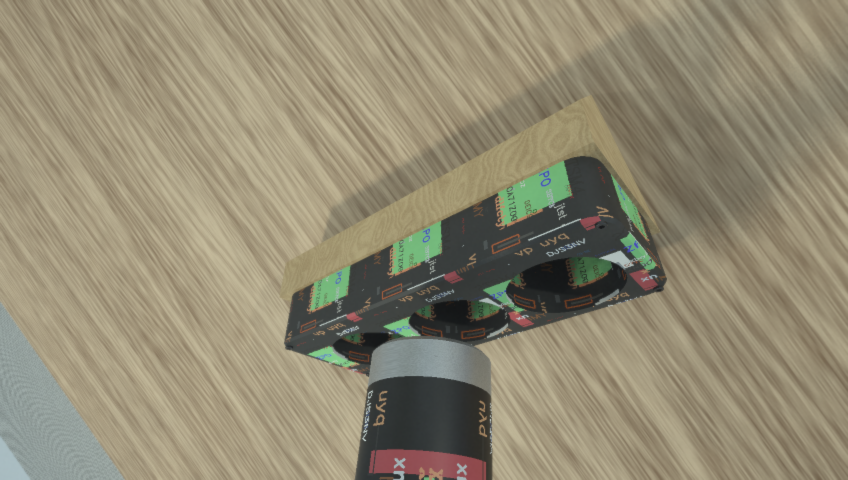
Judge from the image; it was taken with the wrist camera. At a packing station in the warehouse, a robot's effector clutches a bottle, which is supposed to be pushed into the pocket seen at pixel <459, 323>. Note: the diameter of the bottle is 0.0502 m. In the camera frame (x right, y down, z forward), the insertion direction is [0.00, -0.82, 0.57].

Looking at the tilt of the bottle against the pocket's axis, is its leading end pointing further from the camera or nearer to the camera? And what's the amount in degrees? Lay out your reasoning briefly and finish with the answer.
If it were straight, the bottle would be seen about 70° from end-on
It's seen about 70° from end-on
Its back end leans 70 - 70 = 0°
So: 0°

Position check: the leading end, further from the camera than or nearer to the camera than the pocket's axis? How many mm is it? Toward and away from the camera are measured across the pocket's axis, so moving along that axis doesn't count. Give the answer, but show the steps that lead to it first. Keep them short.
Leading end at (431, 357), pocket at (459, 323)
Gap along the axis ≈ 27.8 mm
Pushed straight in, it lands at (430, 298)
Its miss has a component of 25.6 px nearer to the camera
Scale that way ≈ 0.89 px/mm
Offset = 25.6 / 0.89 = 28.8 mm
So: Nearer, 28.8 mm

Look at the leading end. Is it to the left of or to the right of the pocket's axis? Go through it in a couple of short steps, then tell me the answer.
Leading end at (431, 357), pocket at (459, 323)
Gap along the axis ≈ 27.8 mm
Pushed straight in, it lands at (430, 298)
Its miss has a component of 27.7 px to the left
Scale that way ≈ 2.06 px/mm
Offset = 27.7 / 2.06 = 13.4 mm
So: Left

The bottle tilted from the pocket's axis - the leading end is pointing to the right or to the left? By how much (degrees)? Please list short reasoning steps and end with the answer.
Leading end at (431, 357)
30 mm back along its center line: (426, 432)
If it were straight, that would be at (432, 432)
The difference has a component of 6.0 px to the left
At about 2.57 px/mm, that's 6.0 / 2.57 = 2.3 mm
Its back end leans asin(2.3 / 30) = 4° that way, so its leading end points to the right
So: Right, 4°
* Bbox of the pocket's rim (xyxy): [408, 300, 510, 342]
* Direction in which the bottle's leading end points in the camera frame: [0.08, -0.82, 0.57]
